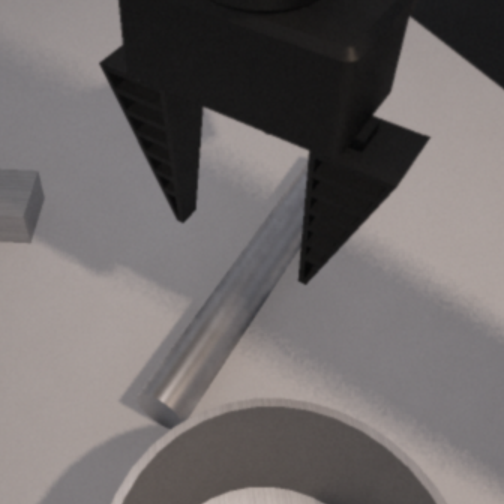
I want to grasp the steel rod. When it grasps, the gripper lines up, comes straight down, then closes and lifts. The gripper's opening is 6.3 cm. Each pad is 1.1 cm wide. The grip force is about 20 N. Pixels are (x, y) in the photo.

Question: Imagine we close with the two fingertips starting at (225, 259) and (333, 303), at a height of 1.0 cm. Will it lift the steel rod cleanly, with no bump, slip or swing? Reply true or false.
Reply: true
